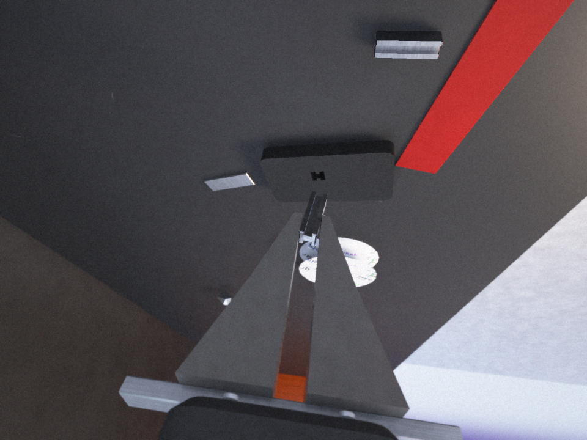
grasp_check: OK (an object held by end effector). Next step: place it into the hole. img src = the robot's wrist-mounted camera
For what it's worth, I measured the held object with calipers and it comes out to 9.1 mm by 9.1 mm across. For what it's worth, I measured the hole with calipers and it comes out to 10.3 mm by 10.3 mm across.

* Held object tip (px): (319, 197)
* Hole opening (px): (318, 176)
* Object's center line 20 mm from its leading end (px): (311, 222)
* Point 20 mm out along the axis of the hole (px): (315, 197)
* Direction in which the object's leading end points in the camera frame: [0.24, -0.71, 0.66]
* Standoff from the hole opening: 51.7 mm
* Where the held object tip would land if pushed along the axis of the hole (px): (326, 134)

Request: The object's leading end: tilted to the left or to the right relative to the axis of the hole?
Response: Right

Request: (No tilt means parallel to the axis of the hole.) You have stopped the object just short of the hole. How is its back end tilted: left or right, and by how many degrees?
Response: Left, 7°

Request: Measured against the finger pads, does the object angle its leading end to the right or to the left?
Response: Right

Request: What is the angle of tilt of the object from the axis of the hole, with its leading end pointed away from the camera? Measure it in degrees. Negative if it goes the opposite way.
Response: +11

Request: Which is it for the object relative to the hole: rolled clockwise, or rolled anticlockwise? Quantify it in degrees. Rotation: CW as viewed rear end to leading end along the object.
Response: Unclear from this view: probably between 34° clockwise and 4° clockwise. I'd look again from closer, or from another side.

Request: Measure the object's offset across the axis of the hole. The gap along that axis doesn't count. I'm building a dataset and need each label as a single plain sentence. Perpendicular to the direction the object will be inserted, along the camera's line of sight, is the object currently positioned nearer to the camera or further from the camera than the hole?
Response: It is positioned nearer to the camera.

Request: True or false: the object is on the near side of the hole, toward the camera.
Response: True
